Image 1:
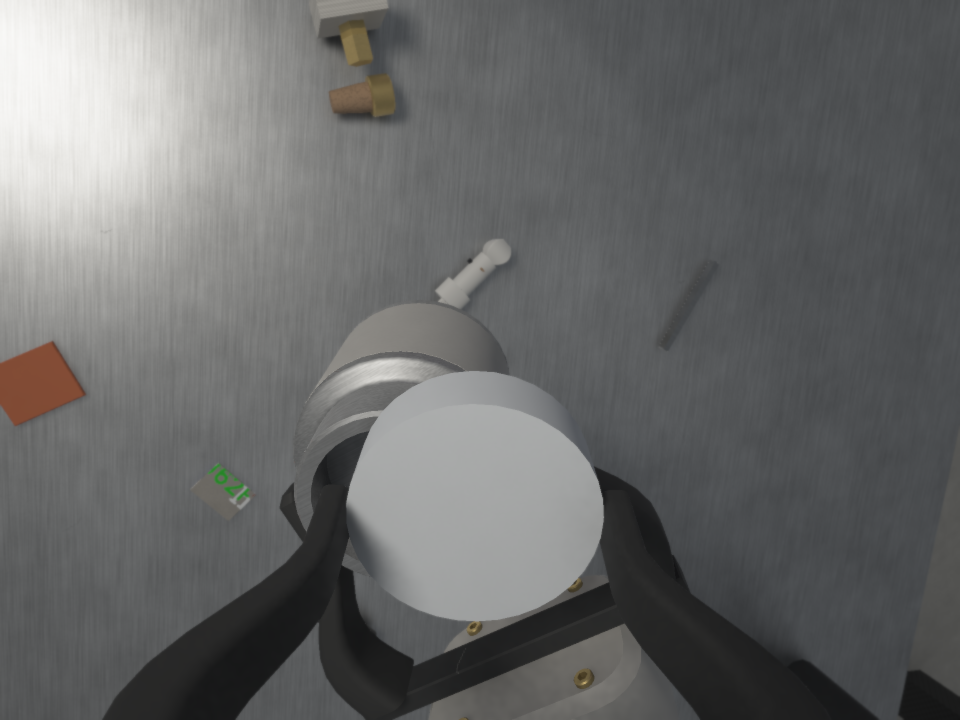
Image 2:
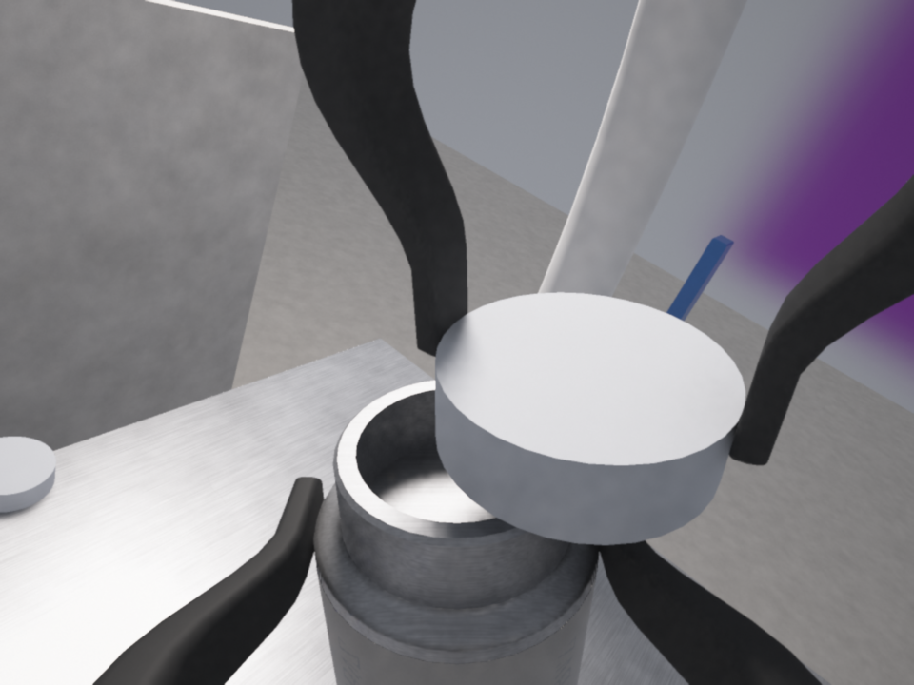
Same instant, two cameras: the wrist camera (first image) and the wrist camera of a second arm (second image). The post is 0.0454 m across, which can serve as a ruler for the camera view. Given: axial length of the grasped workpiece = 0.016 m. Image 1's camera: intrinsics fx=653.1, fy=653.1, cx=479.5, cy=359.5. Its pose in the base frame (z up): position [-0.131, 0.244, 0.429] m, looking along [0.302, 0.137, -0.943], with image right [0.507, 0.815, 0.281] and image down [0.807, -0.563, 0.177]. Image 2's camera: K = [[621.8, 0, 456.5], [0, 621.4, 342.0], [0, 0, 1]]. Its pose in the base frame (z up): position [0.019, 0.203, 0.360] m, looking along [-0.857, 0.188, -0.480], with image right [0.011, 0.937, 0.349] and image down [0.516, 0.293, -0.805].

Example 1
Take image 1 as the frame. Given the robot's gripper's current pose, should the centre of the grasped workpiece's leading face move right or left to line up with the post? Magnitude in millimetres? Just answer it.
left, 17 mm
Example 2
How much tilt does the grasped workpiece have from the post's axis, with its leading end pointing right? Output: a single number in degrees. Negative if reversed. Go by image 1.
-1
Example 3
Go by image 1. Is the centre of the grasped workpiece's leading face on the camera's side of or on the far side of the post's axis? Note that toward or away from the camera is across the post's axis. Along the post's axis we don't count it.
camera's side
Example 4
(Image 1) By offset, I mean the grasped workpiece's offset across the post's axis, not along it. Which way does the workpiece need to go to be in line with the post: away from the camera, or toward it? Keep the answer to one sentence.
It needs to go away from the camera.
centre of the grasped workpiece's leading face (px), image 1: [475, 476]
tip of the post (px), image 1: [392, 502]
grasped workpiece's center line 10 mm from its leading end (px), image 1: [475, 503]
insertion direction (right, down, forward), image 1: [0.02, -0.36, 0.93]
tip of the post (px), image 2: [457, 445]
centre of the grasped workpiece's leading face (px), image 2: [574, 434]
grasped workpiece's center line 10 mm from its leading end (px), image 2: [580, 389]
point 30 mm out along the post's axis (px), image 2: [457, 300]
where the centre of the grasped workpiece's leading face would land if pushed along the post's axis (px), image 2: [572, 451]
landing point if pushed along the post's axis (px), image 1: [476, 467]
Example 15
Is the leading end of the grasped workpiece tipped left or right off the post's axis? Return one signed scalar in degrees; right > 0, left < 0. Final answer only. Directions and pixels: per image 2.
-1
